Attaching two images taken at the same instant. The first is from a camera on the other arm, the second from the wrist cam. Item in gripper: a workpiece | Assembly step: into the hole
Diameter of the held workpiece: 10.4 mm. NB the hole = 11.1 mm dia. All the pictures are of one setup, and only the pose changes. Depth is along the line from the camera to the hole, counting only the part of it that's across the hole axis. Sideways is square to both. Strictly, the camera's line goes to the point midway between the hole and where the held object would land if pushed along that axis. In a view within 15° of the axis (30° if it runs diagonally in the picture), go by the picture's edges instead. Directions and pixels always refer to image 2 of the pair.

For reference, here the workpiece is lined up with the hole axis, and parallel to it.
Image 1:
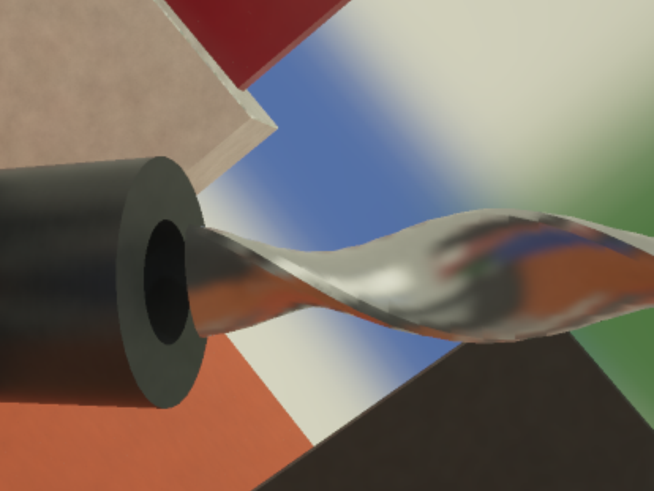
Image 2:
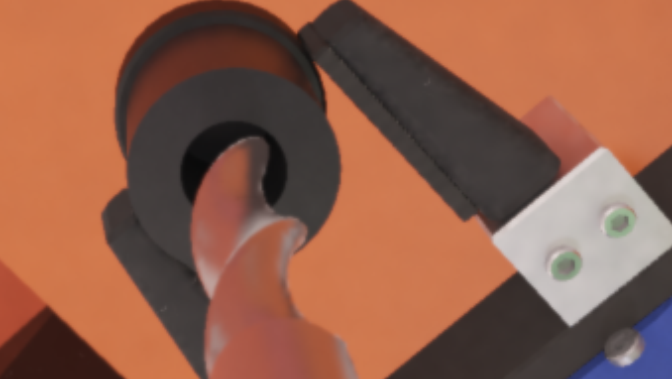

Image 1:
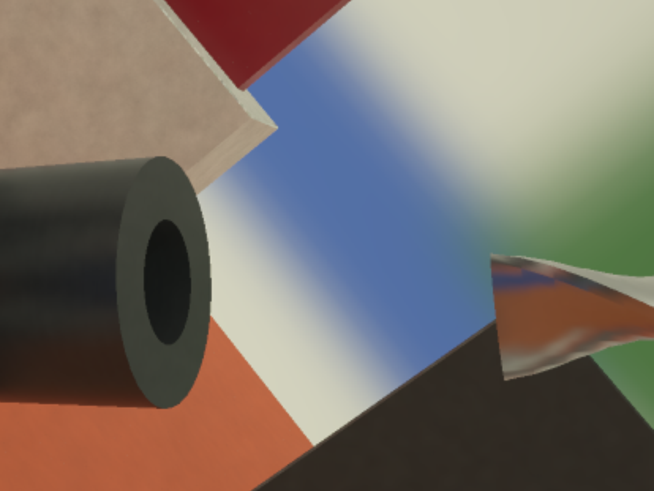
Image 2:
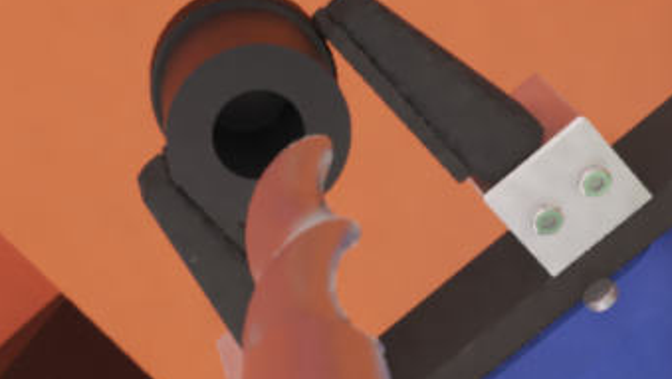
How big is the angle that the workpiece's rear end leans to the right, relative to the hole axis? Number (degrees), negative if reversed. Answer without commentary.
-5

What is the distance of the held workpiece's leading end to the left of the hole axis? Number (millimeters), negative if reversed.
-2.7

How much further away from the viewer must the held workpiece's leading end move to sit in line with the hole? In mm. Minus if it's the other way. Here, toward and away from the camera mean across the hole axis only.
2.1
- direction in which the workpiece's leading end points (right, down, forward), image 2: [0.09, -0.30, 0.95]
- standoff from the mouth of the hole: 26.7 mm

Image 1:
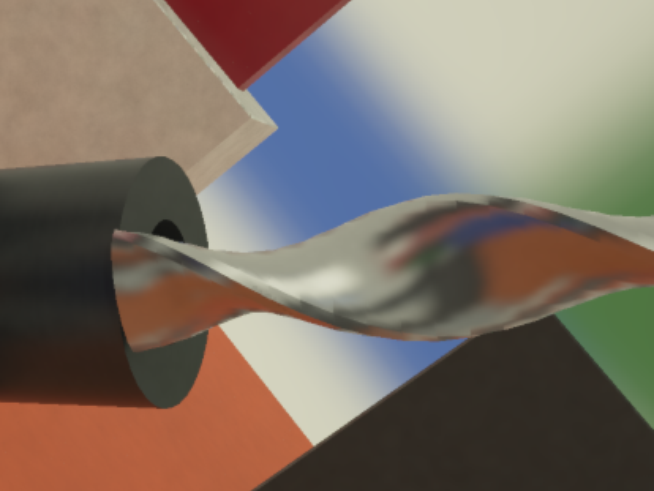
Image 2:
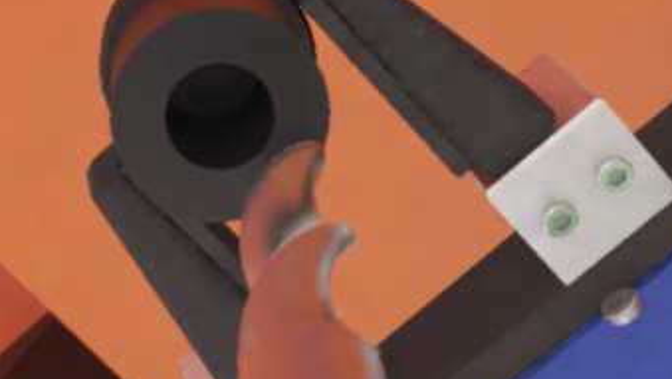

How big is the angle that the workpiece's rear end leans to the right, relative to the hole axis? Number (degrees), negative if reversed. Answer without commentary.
-4

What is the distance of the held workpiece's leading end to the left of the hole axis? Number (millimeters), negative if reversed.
-4.9

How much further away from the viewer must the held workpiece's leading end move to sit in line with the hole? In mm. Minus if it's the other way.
-8.8
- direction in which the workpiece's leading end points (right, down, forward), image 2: [0.08, -0.29, 0.96]
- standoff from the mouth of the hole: 0.4 mm

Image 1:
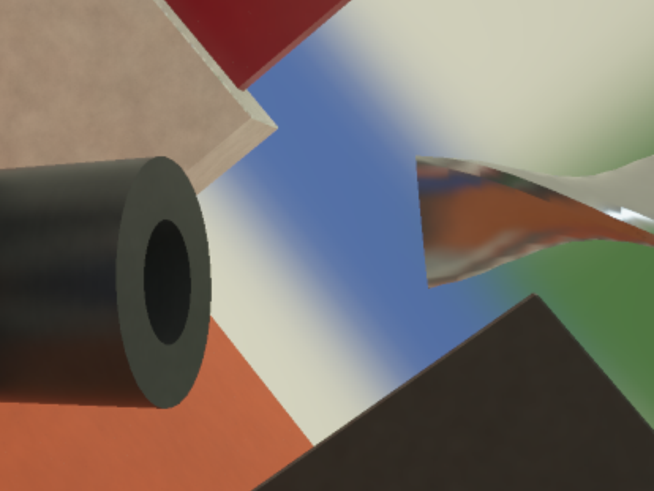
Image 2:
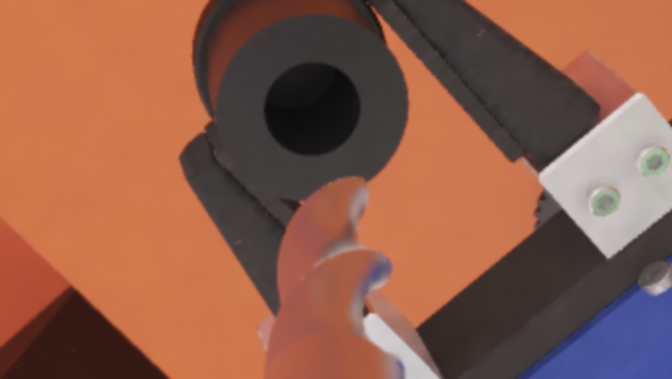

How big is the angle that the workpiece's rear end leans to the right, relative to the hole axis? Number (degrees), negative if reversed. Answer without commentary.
-5

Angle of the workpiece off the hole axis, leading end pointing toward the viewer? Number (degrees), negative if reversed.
-6

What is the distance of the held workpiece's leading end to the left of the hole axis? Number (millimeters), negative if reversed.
2.5

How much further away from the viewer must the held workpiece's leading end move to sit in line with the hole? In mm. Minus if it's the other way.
-5.4
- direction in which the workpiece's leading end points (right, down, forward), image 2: [0.14, -0.23, 0.96]
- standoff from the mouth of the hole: 22.2 mm
